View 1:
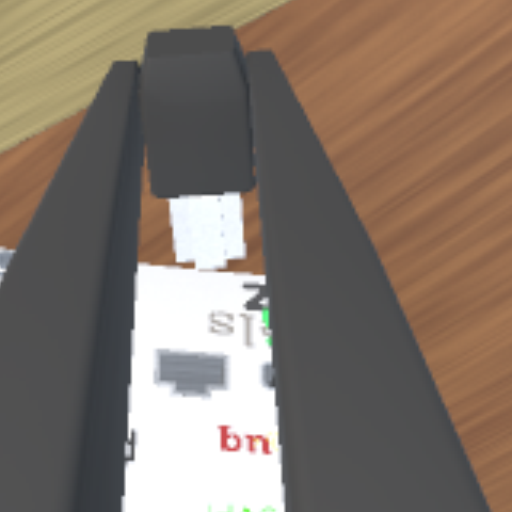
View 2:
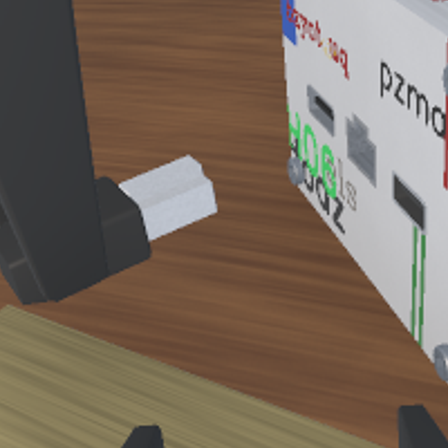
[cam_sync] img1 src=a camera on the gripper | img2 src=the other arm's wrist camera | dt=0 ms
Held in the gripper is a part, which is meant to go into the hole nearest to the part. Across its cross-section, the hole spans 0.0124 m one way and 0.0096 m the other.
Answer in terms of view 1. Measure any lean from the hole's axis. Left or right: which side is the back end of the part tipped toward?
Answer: Left

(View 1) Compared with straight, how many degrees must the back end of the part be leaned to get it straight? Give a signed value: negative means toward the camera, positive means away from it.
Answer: -2°

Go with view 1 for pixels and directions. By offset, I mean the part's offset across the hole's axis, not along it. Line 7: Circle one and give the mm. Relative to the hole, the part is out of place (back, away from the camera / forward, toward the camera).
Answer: Forward, toward the camera, 0.9 mm
